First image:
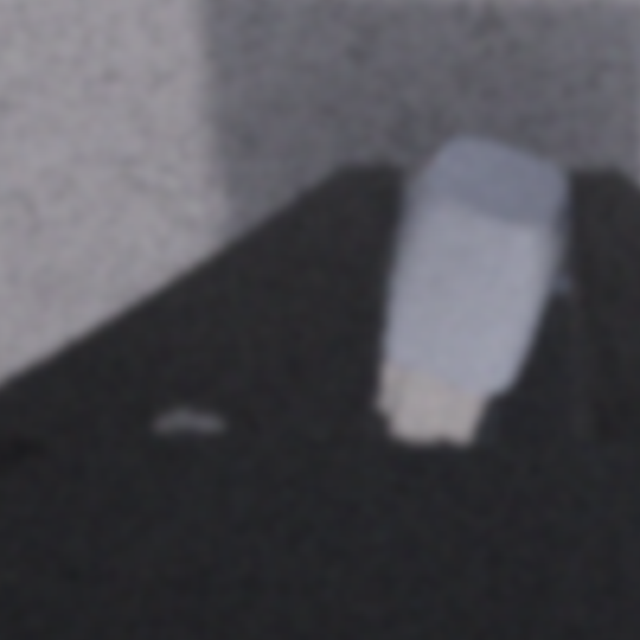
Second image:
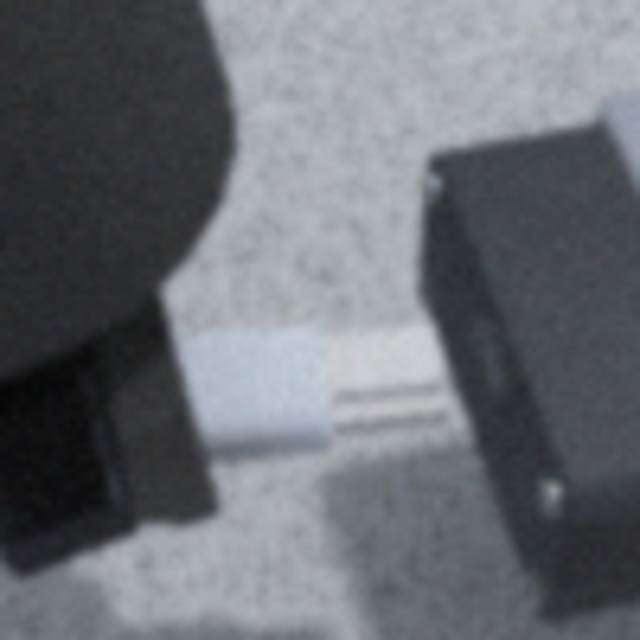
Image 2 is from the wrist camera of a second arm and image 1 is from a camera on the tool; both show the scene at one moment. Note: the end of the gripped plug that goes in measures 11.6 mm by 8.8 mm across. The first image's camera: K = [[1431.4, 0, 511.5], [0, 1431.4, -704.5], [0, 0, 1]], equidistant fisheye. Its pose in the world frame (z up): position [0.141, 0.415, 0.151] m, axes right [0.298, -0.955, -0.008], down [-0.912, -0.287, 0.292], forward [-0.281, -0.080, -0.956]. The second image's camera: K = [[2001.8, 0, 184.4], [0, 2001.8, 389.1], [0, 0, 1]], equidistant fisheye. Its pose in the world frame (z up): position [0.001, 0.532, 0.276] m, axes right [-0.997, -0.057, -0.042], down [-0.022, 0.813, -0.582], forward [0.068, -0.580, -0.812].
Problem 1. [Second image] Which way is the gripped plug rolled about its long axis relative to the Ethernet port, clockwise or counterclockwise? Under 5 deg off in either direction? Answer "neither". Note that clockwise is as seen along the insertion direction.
clockwise
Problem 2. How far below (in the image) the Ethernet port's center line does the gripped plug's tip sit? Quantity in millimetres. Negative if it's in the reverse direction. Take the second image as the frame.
1.1
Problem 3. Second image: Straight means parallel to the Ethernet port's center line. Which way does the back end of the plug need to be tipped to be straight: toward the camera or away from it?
The back end needs to be tipped toward the camera.
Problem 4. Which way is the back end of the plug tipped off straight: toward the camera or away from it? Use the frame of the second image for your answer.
The back end is tipped away from the camera.
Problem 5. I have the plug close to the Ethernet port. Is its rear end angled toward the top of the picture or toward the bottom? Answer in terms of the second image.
Top
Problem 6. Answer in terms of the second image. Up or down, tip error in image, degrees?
Down 5.3°
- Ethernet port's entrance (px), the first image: [446, 427]
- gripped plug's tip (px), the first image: [428, 406]
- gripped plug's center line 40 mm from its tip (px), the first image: [490, 206]
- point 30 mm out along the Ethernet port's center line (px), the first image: [445, 305]
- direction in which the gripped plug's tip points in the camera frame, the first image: [-0.19, 0.96, 0.22]
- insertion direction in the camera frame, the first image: [-0.03, 0.96, 0.29]
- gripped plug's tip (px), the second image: [440, 374]
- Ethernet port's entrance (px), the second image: [488, 355]
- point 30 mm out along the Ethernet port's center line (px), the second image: [269, 400]
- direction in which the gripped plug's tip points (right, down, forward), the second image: [0.99, -0.11, -0.05]
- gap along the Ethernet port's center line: 7.4 mm
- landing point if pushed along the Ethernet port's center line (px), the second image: [494, 363]
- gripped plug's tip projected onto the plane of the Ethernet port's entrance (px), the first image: [429, 432]
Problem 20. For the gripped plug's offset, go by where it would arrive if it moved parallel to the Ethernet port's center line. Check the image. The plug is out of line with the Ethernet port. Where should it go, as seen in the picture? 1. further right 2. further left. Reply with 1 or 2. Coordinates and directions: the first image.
1
